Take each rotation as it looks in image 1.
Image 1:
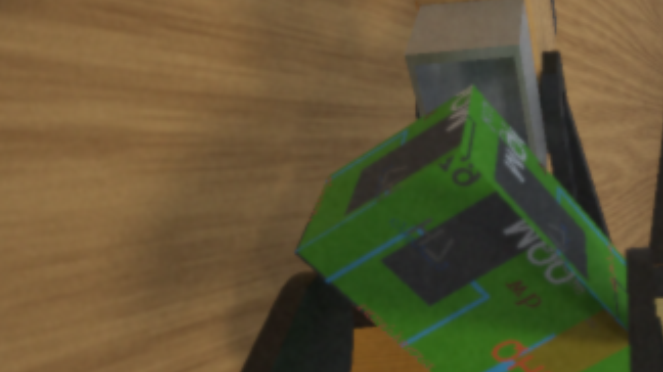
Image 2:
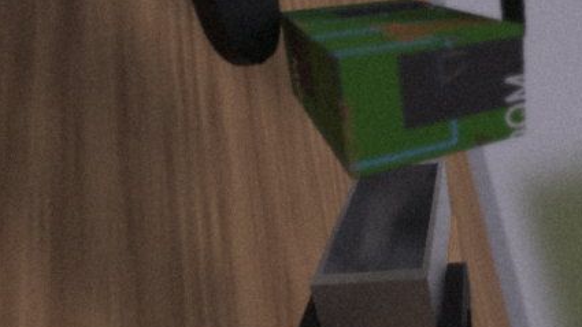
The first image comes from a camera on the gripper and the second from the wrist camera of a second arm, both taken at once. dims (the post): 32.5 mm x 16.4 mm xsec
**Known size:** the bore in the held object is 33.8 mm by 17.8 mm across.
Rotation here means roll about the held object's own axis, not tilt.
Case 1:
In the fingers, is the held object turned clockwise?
No

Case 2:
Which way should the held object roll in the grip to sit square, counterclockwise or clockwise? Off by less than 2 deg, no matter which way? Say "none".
Clockwise
